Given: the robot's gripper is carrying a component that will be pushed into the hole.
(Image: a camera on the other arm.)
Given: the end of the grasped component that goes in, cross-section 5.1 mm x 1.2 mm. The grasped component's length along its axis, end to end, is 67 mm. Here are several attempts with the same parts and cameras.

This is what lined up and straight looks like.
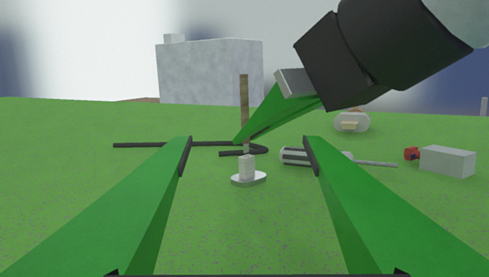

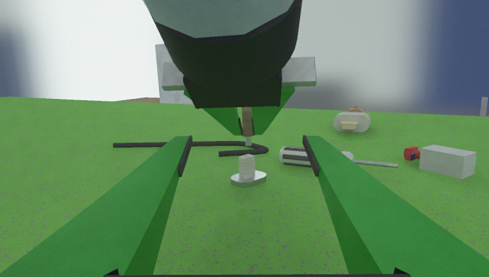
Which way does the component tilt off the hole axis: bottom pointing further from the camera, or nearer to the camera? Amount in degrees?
0°
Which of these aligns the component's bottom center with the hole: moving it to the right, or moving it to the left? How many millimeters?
Left, 2 mm
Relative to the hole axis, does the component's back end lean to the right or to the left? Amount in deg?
0°
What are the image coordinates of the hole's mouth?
(246, 156)
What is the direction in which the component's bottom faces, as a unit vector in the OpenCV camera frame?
[0.04, 0.98, 0.21]

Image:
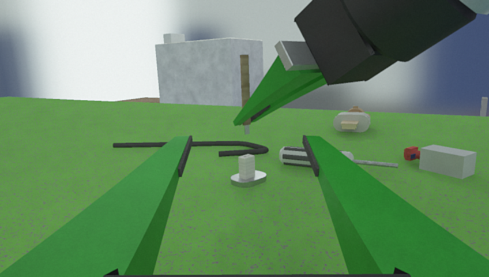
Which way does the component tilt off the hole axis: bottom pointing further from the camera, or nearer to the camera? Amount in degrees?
0°
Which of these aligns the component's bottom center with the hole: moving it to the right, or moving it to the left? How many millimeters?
Left, 1 mm
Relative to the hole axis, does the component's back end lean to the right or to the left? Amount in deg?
0°
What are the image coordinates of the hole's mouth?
(246, 156)
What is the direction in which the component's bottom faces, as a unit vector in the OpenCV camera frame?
[0.04, 0.98, 0.21]

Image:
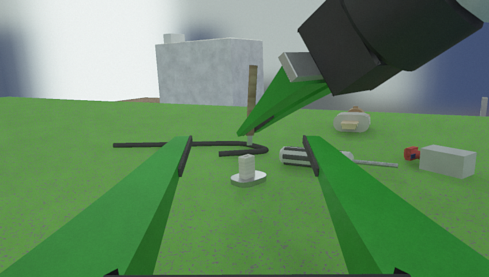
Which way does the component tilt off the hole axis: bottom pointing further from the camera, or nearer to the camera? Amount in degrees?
Nearer, 4°
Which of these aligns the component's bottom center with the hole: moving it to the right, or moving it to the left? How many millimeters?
Left, 3 mm
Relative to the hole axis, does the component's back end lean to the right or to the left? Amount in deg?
Right, 5°
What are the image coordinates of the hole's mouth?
(246, 156)
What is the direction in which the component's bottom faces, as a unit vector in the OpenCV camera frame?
[-0.05, 0.99, 0.15]

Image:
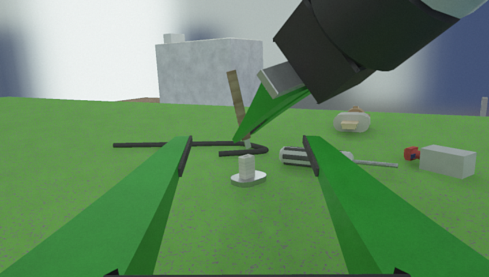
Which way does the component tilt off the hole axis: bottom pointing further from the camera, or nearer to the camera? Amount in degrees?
Further, 4°
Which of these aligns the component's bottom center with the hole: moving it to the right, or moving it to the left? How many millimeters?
Left, 2 mm
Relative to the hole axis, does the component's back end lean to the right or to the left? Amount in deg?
Left, 10°
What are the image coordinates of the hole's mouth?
(246, 156)
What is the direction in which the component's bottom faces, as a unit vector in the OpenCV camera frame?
[0.21, 0.93, 0.28]

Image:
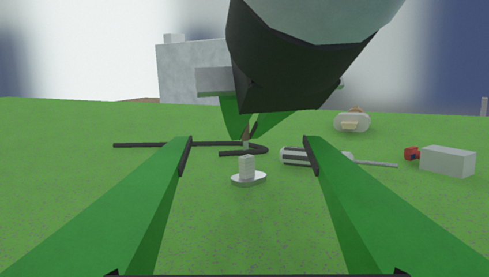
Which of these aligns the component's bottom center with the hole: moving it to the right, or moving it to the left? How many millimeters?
0 mm
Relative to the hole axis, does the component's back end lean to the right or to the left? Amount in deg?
0°
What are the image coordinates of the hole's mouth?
(246, 156)
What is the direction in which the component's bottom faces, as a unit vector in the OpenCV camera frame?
[0.04, 0.98, 0.22]
